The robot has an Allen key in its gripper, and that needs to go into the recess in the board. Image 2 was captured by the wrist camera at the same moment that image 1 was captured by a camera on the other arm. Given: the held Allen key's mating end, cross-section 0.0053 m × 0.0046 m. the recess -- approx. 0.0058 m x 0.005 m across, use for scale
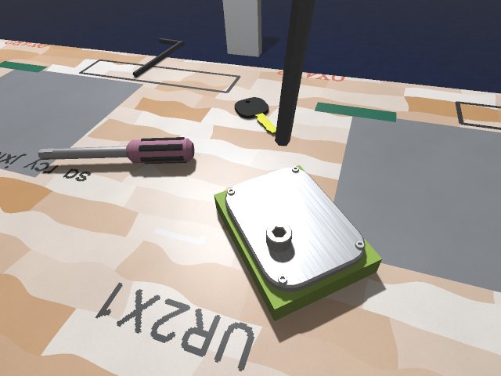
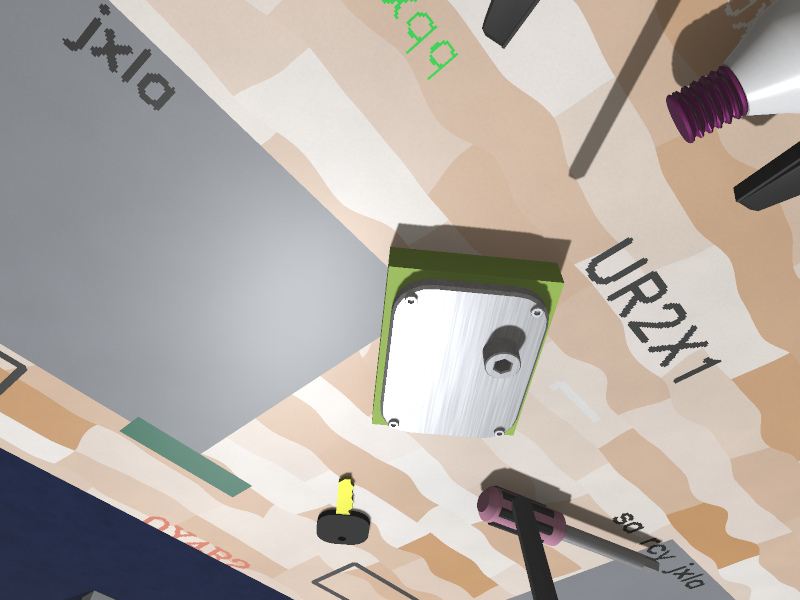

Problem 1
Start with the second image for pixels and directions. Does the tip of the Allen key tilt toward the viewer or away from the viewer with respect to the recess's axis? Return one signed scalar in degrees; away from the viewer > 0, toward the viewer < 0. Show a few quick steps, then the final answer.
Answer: If it were straight, the Allen key would be seen about 57° from end-on
It's seen about 47° from end-on
Its back end leans 57 - 47 = 10° toward the viewer, so its tip points away from the viewer
Final answer: 10

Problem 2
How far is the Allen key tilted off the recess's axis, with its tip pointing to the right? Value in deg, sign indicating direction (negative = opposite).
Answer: -4

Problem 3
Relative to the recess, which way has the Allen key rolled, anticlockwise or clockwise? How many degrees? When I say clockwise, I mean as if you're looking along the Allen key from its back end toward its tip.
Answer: Anticlockwise, 5°
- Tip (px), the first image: (282, 141)
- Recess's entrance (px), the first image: (279, 231)
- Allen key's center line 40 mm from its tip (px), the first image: (299, 28)
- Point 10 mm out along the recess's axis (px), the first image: (279, 217)
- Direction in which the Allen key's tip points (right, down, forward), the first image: [-0.03, 0.58, 0.82]
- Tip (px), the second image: (520, 502)
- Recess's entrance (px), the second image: (502, 366)
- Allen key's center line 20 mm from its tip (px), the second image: (537, 569)
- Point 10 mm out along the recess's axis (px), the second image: (506, 389)
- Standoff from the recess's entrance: 48.3 mm
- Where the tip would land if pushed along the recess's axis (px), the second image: (498, 369)
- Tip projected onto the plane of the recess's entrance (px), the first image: (279, 228)
